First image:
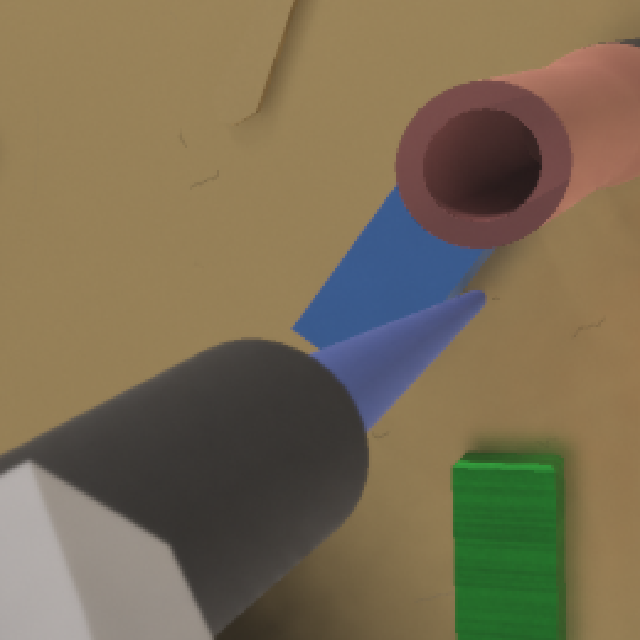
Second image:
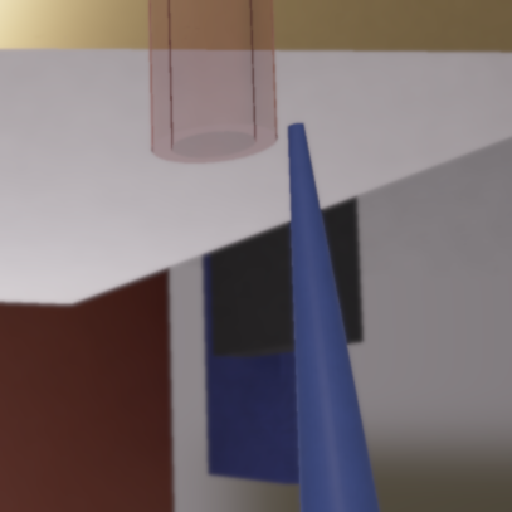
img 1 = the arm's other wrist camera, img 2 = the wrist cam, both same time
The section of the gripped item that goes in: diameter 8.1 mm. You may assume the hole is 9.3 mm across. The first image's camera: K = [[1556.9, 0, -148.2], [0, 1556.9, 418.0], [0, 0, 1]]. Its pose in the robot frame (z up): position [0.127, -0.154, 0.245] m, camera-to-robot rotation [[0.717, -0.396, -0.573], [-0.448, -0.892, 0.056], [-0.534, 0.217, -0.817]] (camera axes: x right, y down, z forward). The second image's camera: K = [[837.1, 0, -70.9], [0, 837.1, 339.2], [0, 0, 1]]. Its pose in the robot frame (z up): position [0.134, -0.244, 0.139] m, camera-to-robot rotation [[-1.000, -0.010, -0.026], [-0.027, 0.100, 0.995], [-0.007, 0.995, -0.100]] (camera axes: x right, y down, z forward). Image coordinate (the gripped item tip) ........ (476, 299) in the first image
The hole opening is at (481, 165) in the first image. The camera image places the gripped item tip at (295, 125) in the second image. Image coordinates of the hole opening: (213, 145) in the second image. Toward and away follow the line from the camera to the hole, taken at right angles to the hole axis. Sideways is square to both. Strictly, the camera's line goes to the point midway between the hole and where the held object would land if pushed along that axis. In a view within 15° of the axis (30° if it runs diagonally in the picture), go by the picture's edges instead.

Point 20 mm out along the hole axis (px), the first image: (425, 188)
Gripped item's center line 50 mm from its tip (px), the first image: (244, 456)
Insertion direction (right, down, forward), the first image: [0.53, -0.22, 0.82]
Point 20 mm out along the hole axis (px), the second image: (217, 316)
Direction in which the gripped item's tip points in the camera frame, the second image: [-0.07, -0.99, 0.10]
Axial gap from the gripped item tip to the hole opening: 1 mm
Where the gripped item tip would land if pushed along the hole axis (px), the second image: (295, 114)
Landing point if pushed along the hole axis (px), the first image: (479, 297)

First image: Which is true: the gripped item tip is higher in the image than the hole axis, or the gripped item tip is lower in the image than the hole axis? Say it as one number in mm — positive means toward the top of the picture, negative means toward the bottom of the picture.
-11

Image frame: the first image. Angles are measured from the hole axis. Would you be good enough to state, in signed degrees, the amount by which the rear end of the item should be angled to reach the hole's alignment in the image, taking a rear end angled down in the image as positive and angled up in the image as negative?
-2°

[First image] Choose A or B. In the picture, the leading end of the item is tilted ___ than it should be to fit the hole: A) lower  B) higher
B

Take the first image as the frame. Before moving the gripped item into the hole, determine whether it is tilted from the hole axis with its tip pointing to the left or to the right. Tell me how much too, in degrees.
Right, 4°

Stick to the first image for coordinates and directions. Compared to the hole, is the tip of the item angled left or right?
Right.

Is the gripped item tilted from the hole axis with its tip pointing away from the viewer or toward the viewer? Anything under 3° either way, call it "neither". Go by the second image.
neither

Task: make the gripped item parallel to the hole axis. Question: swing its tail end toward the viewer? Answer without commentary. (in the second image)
Yes
